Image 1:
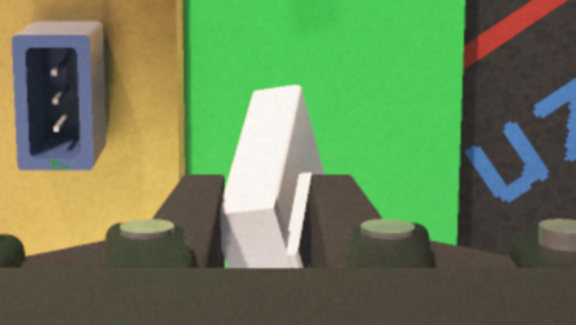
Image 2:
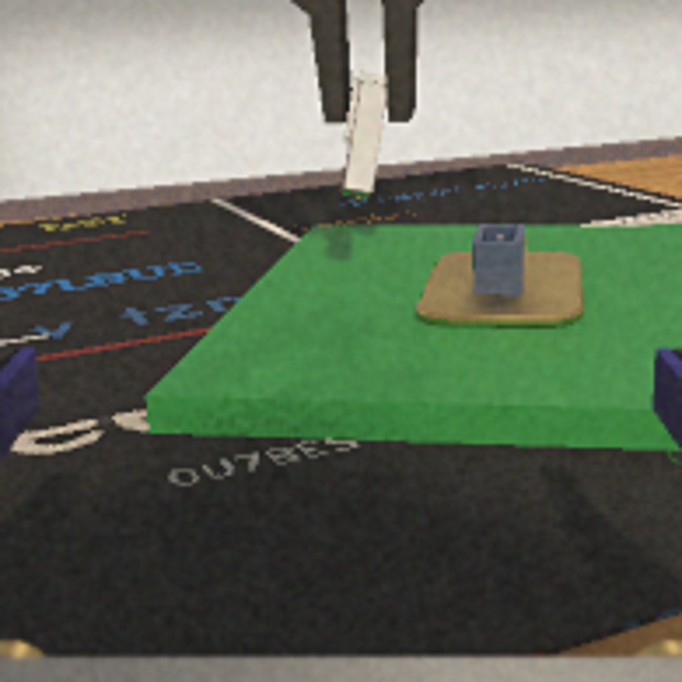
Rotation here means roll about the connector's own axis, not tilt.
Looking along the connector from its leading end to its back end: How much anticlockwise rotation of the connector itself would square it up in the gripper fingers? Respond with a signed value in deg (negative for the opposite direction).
14
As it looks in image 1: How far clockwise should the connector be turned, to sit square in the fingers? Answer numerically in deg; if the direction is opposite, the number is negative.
14
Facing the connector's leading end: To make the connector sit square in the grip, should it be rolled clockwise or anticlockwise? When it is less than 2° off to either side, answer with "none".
anticlockwise
